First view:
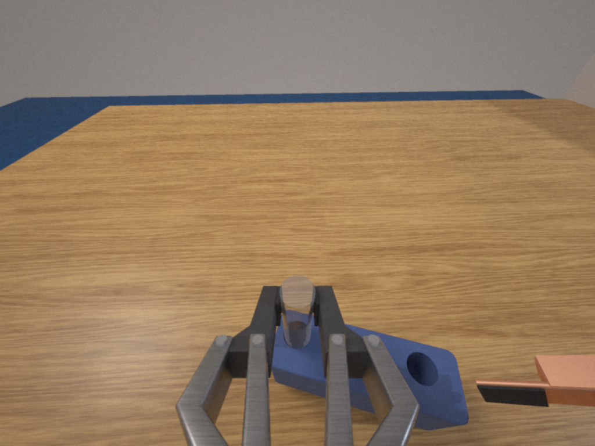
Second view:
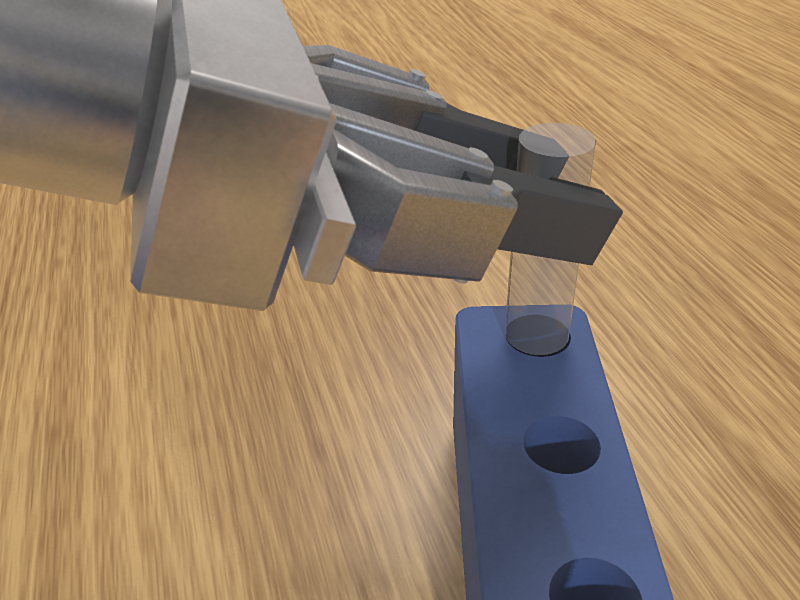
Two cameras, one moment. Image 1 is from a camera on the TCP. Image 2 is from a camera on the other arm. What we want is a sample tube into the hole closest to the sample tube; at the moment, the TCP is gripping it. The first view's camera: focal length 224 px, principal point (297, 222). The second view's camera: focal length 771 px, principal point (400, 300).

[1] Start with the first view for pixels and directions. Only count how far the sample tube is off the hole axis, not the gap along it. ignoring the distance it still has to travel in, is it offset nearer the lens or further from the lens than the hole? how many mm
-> nearer the lens, 0.7 mm
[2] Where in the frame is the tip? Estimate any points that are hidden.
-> (297, 334)
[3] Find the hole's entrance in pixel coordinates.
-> (296, 334)
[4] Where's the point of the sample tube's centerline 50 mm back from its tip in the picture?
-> (297, 302)
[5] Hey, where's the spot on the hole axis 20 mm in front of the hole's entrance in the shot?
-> (296, 322)
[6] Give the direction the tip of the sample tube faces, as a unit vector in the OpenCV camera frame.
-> [0.00, 0.71, 0.70]
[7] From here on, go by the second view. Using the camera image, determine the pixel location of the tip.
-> (536, 336)
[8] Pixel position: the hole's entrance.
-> (537, 335)
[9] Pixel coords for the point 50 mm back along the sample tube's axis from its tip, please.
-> (552, 187)
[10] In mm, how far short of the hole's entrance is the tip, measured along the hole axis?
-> 0.1 mm
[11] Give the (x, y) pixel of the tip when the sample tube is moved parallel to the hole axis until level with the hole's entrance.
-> (536, 336)
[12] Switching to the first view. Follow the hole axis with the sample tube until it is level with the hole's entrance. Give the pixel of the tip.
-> (297, 335)
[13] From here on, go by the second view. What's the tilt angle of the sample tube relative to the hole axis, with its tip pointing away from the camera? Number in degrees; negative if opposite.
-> 0
